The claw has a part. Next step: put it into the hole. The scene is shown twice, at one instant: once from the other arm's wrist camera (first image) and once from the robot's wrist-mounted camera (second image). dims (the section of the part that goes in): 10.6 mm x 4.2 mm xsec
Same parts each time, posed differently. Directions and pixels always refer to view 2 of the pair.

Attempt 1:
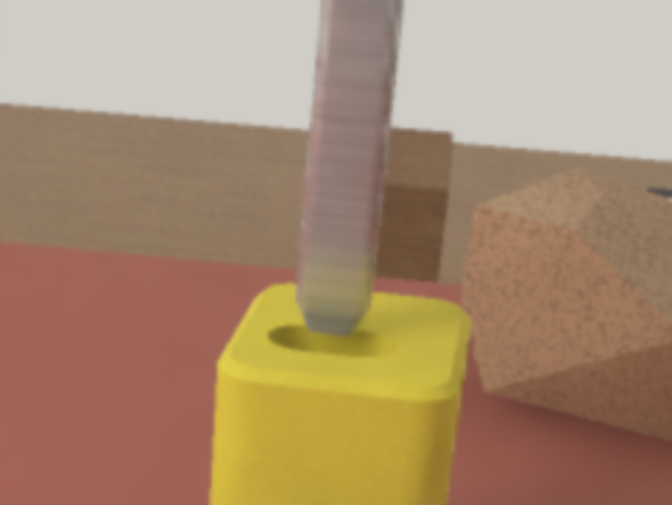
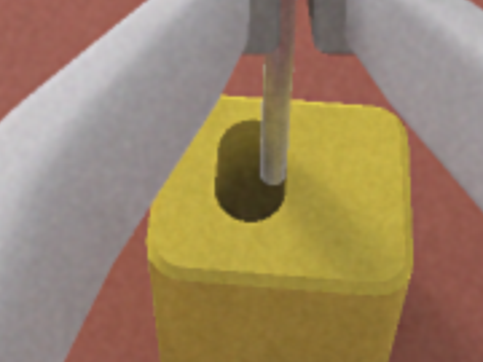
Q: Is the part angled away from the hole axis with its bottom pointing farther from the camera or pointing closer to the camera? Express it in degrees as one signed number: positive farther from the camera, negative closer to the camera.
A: 0

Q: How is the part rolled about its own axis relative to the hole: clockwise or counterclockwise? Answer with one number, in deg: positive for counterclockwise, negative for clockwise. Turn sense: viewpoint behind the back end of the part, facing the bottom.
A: 0
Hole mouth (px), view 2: x=251, y=169
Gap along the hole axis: 0 mm

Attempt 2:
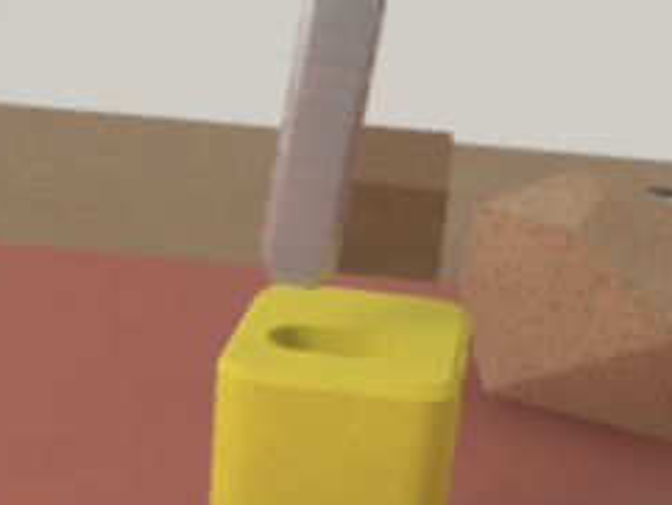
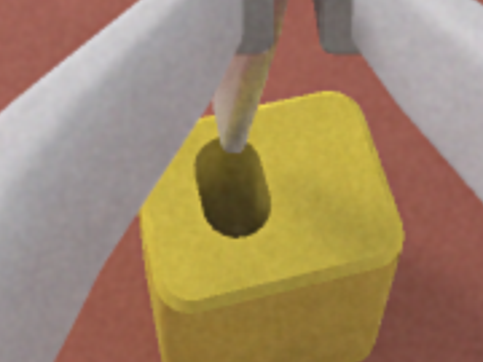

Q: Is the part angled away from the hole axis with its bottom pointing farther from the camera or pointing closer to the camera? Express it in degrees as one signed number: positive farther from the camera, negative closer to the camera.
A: 4

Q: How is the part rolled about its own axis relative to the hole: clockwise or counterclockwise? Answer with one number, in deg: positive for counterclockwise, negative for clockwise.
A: -1
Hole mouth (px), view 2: x=232, y=185
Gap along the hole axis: 7 mm

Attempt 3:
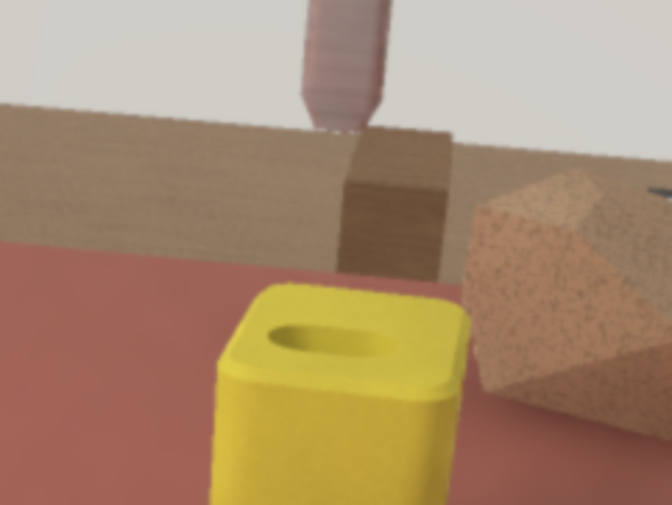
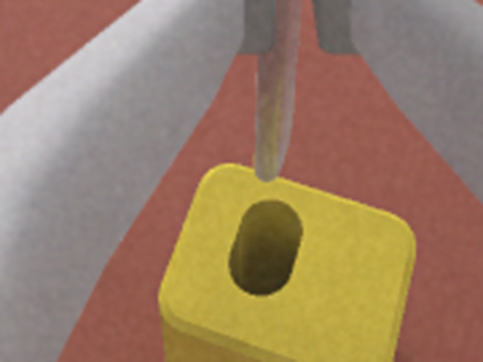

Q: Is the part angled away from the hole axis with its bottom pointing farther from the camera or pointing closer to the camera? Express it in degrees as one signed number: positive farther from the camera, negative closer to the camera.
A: 0

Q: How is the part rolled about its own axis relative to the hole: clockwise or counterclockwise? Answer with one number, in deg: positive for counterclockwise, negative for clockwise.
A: 0
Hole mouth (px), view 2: x=266, y=246
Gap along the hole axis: 28 mm

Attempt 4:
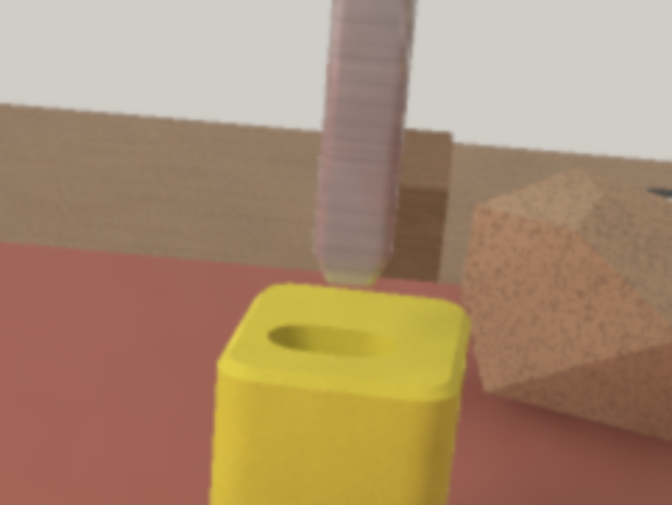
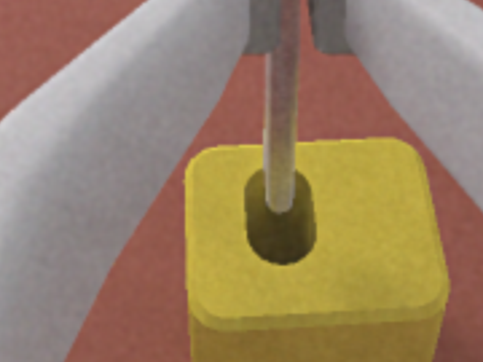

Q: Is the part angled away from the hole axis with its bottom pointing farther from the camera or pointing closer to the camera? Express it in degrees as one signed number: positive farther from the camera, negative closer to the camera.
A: 0

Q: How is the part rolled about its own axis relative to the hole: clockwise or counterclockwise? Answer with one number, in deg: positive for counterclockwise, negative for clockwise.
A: 0
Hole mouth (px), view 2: x=279, y=213
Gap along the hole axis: 9 mm
